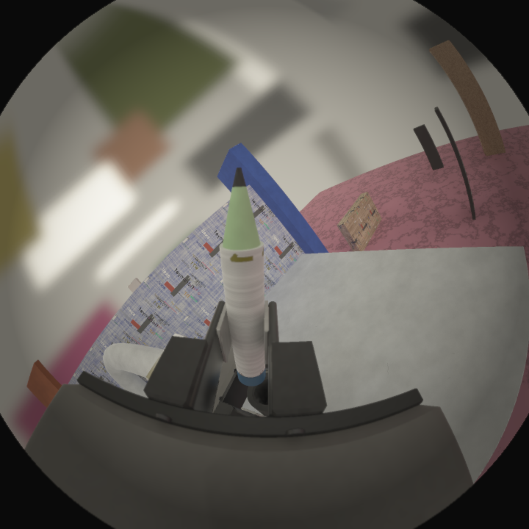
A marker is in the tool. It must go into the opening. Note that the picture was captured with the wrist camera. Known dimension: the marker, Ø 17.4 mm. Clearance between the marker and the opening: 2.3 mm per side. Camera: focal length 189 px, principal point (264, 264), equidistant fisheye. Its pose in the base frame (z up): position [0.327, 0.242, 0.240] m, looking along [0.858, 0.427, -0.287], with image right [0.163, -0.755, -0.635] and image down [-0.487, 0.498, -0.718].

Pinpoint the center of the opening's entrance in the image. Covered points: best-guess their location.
(268, 390)
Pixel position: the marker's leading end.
(251, 375)
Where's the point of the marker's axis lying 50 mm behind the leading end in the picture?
(246, 316)
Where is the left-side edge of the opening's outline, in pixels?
(253, 392)
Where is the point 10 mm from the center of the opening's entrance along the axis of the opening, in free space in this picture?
(263, 385)
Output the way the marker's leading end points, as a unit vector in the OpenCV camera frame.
[0.01, 0.92, 0.38]
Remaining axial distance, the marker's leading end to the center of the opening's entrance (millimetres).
24.3 mm
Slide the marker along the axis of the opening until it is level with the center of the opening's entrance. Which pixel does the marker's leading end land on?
(263, 389)
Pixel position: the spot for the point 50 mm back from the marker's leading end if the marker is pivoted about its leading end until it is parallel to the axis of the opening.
(215, 327)
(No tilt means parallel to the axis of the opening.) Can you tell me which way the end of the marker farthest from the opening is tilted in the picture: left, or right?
Right
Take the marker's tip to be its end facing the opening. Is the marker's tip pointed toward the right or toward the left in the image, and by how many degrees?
Toward the left, 17°
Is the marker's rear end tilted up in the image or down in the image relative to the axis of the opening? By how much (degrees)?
up, 6°
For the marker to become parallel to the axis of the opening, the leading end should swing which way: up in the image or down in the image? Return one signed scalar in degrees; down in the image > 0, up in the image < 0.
-6
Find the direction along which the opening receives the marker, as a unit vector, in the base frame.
[0.04, 0.39, -0.92]
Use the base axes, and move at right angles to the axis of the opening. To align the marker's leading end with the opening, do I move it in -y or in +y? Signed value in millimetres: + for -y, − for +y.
3.4
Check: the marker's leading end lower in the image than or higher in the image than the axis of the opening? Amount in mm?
higher, 1.5 mm
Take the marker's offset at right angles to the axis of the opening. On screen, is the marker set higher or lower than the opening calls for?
higher
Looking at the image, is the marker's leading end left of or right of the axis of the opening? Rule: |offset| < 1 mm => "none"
left
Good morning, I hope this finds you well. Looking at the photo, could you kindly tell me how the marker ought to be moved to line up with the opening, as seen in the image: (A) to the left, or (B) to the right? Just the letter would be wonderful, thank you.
B
